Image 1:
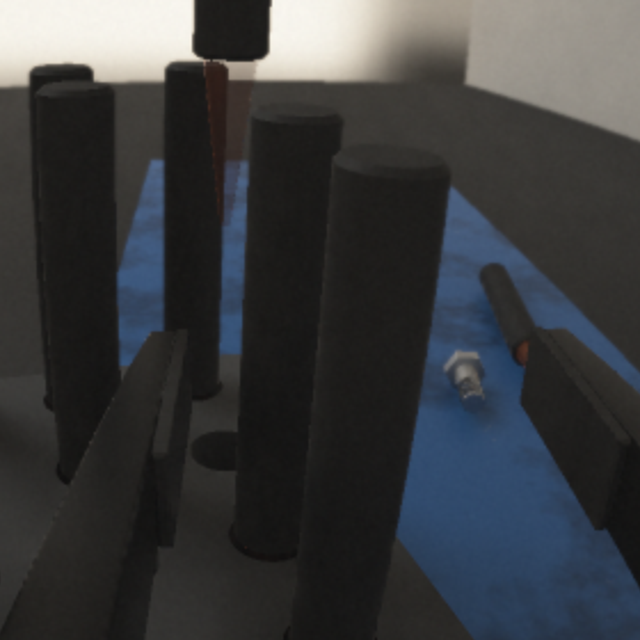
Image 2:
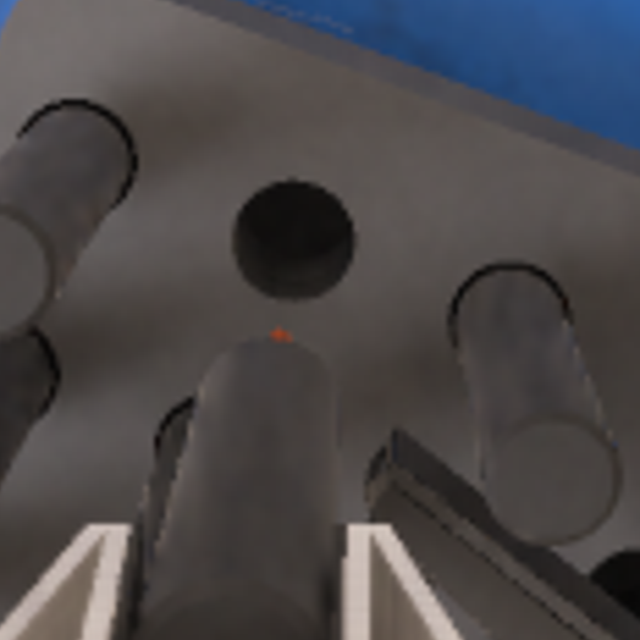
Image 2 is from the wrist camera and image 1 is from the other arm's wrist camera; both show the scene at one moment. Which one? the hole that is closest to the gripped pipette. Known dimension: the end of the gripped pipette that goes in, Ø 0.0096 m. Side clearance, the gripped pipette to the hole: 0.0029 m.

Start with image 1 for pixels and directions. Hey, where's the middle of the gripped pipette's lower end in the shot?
(225, 224)
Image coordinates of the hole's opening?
(225, 450)
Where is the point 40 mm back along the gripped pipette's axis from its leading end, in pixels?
(232, 5)
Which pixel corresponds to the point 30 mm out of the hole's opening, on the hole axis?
(229, 324)
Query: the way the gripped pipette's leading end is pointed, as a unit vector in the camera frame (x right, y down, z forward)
[-0.04, 0.93, 0.37]
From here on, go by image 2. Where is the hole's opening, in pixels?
(293, 241)
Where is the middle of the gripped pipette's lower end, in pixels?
(280, 338)
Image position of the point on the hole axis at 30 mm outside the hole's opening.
(286, 286)
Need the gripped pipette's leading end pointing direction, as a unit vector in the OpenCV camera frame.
[0.00, -0.18, 0.98]
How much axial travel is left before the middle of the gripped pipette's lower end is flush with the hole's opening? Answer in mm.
51.0 mm
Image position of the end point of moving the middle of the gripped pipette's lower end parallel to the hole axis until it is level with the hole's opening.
(293, 254)
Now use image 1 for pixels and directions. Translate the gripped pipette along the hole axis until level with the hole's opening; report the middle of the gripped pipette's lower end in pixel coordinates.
(218, 452)
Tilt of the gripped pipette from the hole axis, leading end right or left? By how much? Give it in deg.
right, 0.1°
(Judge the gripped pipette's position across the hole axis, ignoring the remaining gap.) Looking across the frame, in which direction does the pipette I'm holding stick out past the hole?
To the left.
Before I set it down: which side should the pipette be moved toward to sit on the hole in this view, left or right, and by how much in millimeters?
Right, 1.4 millimeters
